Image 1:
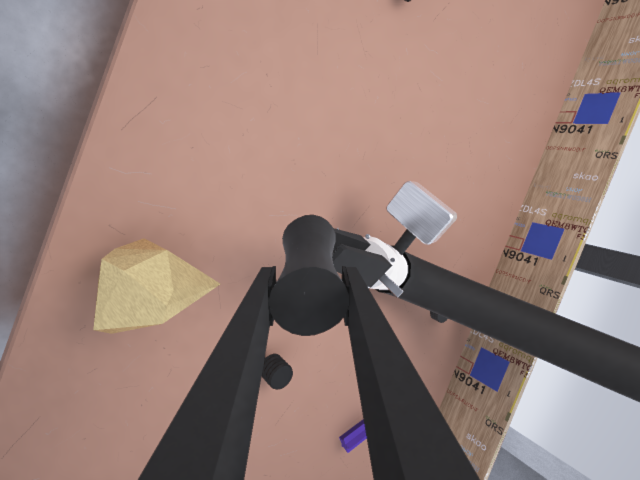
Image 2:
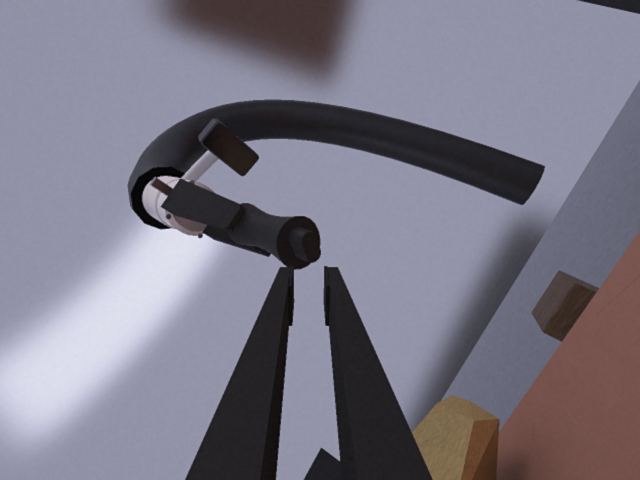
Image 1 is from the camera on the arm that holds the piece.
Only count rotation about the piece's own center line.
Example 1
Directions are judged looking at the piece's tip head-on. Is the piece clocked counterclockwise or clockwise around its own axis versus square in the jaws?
Clockwise
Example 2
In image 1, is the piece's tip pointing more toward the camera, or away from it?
Away
